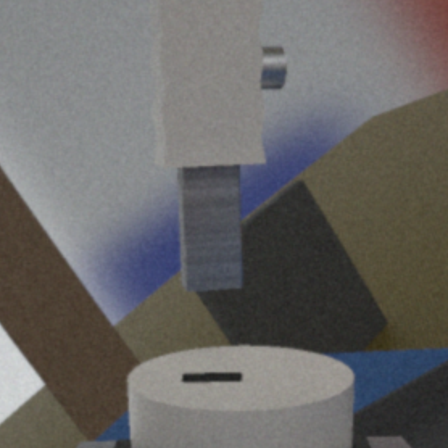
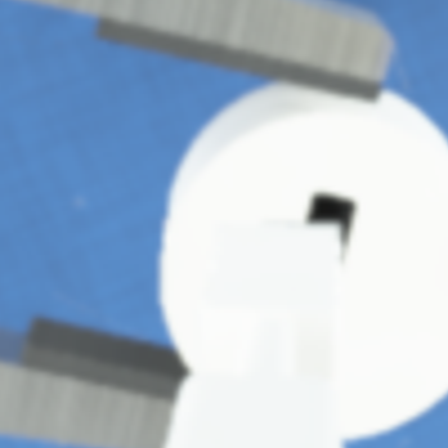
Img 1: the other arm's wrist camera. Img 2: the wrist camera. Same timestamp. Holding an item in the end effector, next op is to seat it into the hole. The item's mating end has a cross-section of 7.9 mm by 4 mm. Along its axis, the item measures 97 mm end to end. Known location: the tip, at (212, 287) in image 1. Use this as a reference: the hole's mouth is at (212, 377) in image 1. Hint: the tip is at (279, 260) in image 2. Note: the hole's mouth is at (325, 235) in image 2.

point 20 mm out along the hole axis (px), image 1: (209, 242)
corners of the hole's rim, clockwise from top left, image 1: (182, 372), (242, 372), (242, 381), (180, 382)
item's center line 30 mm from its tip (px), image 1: (205, 67)
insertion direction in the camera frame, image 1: [0.01, 0.96, 0.28]
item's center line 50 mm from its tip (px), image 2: (266, 398)
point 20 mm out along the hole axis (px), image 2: (333, 282)
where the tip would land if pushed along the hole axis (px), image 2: (277, 227)
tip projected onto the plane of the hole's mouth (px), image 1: (214, 387)
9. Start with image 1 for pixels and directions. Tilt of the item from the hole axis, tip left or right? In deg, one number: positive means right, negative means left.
+1
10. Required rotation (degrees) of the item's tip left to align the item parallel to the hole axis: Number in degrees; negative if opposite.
+1
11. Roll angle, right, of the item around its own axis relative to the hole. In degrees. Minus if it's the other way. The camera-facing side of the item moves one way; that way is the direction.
+12
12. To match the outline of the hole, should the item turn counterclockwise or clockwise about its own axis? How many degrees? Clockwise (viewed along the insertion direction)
clockwise, 12°
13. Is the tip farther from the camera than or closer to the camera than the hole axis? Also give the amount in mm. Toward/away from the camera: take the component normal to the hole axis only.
closer, 5.0 mm
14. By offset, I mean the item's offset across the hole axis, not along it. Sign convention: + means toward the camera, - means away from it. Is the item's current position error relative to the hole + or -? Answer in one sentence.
The error is +.
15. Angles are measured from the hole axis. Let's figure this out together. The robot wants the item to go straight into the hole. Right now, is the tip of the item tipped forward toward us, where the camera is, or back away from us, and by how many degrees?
Back away from us, 3 degrees.
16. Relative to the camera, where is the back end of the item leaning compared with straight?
Toward the camera
